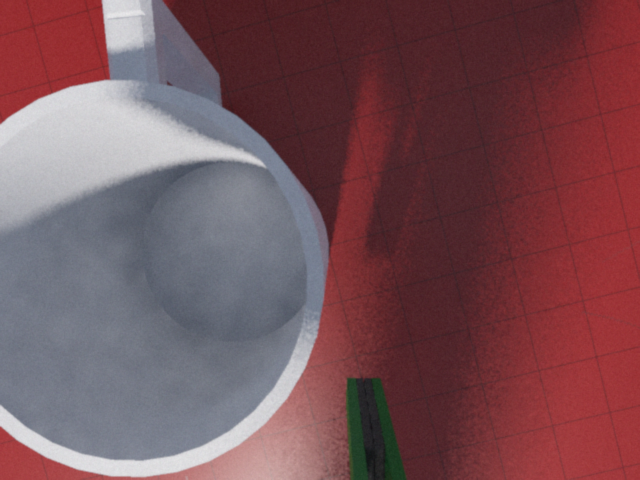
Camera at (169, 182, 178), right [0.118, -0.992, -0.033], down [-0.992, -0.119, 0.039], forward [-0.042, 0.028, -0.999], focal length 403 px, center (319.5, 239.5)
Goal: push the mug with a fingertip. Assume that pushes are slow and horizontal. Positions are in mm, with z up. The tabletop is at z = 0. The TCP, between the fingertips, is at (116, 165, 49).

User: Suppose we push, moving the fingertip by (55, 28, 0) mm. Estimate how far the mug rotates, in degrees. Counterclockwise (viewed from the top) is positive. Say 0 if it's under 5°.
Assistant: 28

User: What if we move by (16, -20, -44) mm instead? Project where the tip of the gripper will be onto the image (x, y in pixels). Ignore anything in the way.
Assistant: (407, 319)

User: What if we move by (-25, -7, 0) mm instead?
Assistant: (375, 470)
